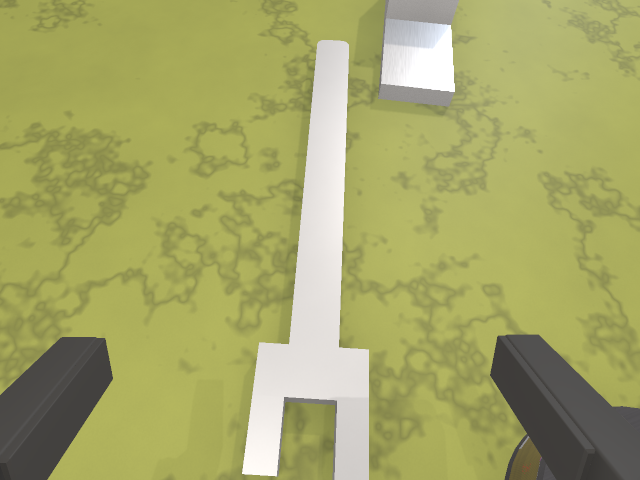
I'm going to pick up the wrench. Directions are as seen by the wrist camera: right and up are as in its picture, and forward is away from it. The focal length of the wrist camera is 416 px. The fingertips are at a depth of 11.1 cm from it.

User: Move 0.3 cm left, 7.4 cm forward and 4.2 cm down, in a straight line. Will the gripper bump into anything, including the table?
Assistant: No
